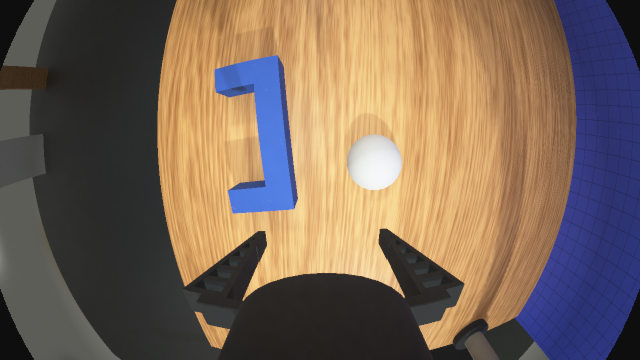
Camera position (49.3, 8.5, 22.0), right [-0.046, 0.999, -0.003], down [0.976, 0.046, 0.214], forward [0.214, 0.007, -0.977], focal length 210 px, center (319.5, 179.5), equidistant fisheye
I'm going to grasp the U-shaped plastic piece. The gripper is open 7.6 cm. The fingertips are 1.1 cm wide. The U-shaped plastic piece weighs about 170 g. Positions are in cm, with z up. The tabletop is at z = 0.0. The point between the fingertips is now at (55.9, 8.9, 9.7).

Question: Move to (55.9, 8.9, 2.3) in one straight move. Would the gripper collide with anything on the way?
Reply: Yes.
